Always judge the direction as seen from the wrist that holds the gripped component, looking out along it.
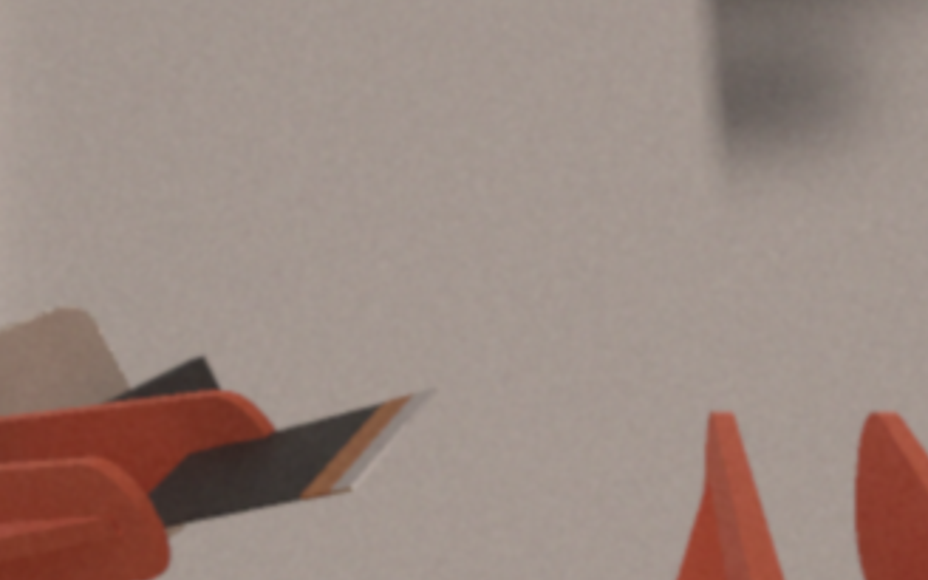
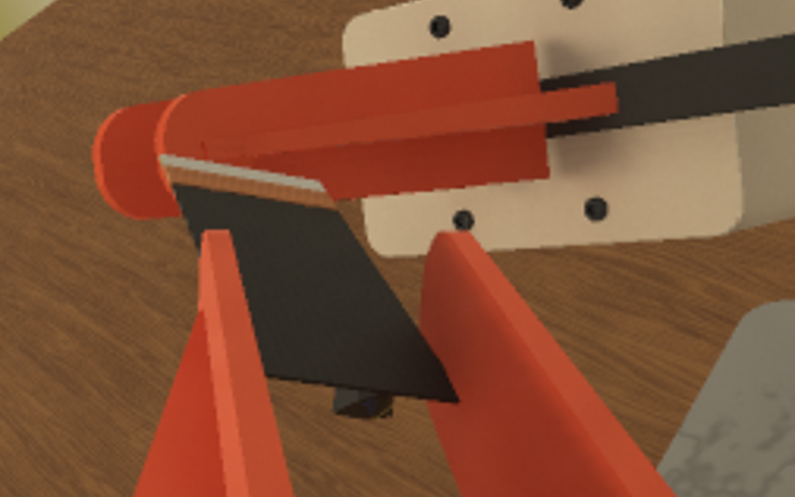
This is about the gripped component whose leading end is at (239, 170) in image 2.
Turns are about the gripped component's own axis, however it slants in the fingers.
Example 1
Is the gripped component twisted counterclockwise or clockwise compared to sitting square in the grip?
Clockwise
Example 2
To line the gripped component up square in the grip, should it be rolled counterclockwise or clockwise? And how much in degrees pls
12 deg counterclockwise
